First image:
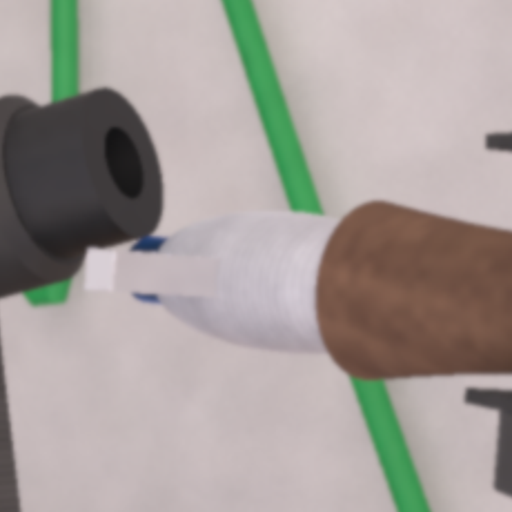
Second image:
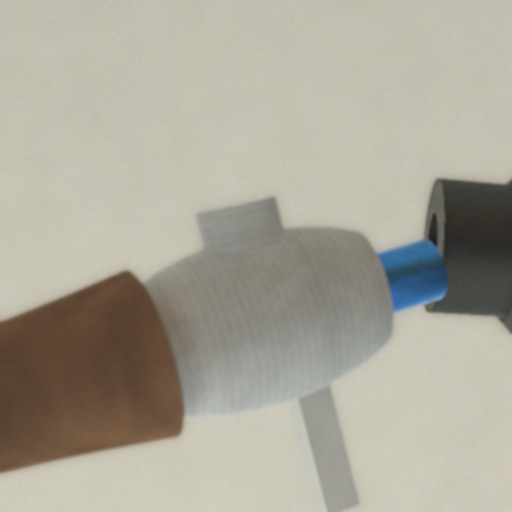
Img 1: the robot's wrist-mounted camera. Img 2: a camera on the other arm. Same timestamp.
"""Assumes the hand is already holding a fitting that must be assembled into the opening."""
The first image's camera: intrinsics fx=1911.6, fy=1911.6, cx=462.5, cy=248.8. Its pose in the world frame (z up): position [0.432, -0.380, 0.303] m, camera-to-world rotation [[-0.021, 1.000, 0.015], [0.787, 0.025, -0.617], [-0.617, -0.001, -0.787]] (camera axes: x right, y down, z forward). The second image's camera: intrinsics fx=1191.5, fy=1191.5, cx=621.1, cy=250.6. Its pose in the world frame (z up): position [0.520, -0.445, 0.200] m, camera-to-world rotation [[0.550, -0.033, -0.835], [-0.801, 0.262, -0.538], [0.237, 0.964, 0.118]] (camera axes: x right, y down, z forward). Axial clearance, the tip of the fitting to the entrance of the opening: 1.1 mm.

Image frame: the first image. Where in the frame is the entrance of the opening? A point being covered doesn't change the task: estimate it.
(124, 162)

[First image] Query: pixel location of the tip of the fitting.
(147, 269)

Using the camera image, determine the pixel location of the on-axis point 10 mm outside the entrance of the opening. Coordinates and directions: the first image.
(245, 127)

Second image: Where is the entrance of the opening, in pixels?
(432, 245)

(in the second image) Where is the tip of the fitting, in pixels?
(432, 268)

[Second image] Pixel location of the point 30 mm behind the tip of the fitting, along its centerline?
(12, 395)

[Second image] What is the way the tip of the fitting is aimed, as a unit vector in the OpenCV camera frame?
[0.78, -0.26, 0.57]

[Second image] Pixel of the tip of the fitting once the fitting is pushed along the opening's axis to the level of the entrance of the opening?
(447, 269)

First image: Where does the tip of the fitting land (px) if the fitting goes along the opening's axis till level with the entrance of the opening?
(133, 273)

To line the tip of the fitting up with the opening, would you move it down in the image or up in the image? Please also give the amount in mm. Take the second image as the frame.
Up, 2 mm

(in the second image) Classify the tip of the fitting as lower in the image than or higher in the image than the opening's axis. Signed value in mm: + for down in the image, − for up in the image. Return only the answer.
2

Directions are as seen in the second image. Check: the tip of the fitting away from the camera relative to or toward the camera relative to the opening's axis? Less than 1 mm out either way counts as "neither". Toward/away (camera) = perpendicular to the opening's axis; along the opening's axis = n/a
Toward

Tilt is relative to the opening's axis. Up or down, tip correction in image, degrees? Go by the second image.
Down 19°

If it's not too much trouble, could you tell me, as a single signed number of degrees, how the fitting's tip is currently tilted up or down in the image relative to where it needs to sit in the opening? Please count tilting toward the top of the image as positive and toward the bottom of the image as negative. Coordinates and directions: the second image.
+19°

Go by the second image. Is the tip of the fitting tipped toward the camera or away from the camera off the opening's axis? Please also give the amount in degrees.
Away, 19°

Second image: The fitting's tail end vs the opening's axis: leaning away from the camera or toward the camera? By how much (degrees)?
Toward, 19°
